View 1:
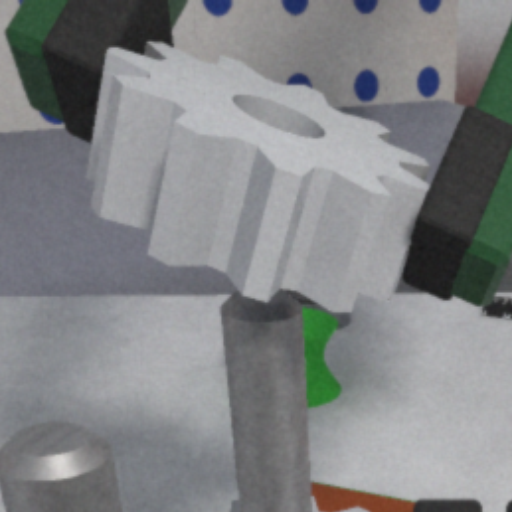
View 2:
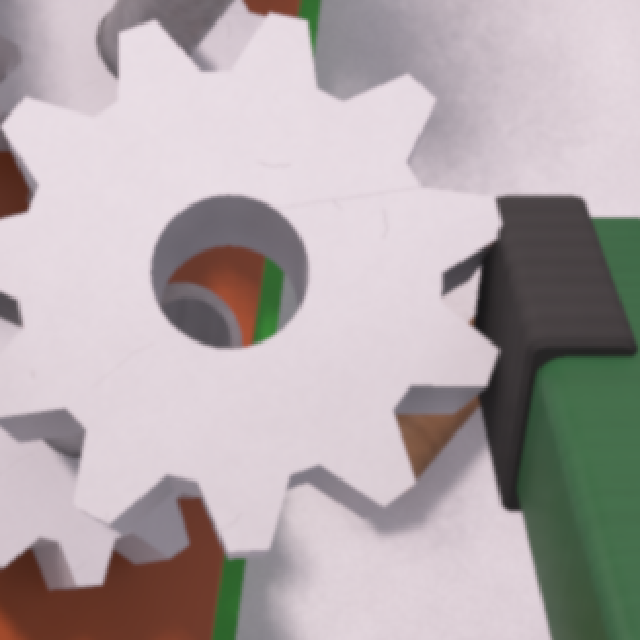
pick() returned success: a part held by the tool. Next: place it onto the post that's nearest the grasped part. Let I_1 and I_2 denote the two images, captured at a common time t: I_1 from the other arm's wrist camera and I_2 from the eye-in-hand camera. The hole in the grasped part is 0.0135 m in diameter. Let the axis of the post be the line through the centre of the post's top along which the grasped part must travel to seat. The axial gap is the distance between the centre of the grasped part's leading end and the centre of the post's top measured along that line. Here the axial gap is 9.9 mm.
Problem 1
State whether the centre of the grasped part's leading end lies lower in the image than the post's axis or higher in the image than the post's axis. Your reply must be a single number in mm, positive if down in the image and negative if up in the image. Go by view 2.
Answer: -1
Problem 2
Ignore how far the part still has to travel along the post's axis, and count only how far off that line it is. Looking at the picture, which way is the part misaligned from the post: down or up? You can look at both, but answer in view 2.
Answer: Up
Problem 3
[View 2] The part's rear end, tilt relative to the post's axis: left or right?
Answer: left
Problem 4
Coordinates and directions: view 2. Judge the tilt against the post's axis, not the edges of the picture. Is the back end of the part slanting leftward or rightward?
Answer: It slants leftward.
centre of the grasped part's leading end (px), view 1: x=249, y=232
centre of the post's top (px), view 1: x=260, y=295
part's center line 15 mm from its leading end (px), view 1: x=274, y=134
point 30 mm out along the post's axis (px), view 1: x=245, y=85
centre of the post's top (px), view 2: x=190, y=338
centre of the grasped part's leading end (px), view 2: x=229, y=312
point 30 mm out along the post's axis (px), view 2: x=297, y=270
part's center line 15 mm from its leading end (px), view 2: x=229, y=277
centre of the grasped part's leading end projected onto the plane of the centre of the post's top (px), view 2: x=198, y=332
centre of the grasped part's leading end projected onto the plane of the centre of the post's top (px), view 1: x=254, y=296
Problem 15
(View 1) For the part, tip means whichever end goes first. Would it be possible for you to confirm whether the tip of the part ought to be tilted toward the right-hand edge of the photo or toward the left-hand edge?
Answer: It ought to be tilted toward the right-hand edge.
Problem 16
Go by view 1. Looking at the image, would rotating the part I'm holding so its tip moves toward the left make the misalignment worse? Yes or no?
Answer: Yes
